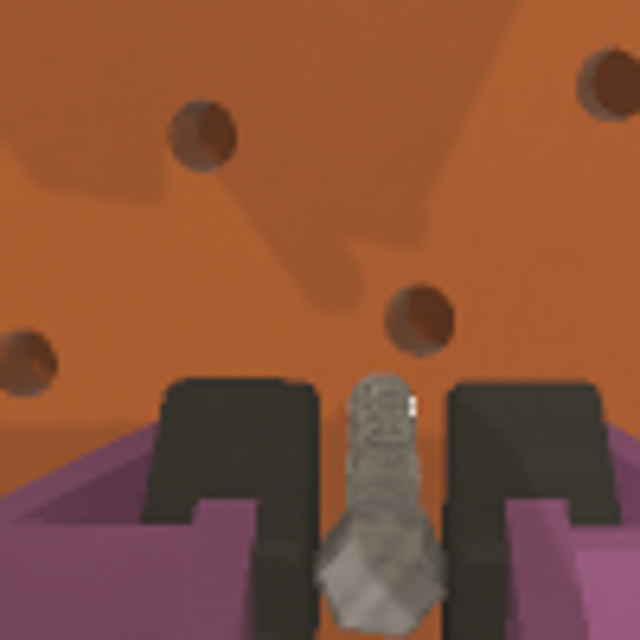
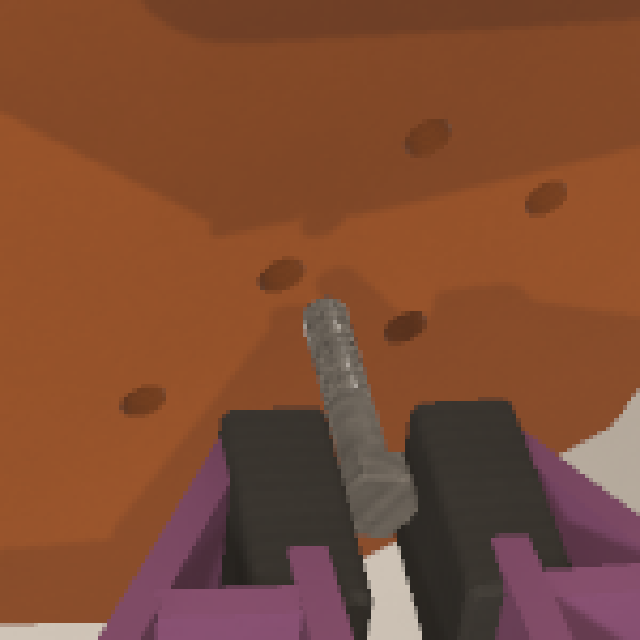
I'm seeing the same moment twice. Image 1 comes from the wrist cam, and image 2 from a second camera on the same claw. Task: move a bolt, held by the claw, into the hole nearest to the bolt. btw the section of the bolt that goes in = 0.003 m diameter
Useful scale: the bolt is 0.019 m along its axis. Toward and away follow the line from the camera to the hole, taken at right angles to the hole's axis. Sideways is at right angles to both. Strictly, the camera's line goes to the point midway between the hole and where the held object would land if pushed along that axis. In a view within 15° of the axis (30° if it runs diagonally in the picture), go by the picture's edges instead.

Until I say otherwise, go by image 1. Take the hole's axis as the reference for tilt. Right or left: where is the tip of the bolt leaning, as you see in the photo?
left
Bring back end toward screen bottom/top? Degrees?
Toward screen top, 14°
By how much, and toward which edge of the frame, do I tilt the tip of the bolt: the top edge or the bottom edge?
14° toward the bottom edge
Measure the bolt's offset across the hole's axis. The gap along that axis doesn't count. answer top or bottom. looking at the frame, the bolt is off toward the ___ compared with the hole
bottom
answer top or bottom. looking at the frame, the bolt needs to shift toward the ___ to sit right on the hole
top
